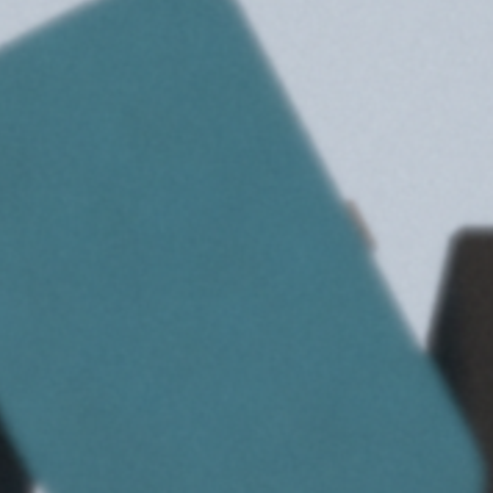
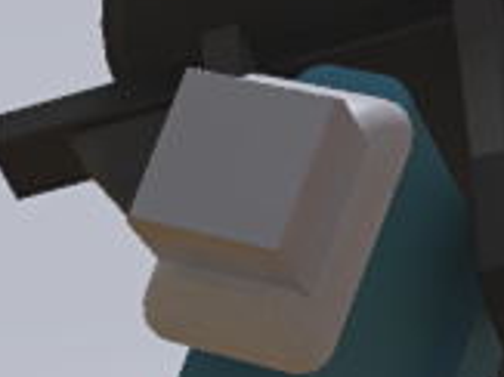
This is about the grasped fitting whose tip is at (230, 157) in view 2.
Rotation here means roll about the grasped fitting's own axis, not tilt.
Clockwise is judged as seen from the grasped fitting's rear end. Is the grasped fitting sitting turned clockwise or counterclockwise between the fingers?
counterclockwise
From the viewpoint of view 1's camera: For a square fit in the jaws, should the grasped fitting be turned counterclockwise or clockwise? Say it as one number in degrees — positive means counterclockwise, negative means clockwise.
-28.1
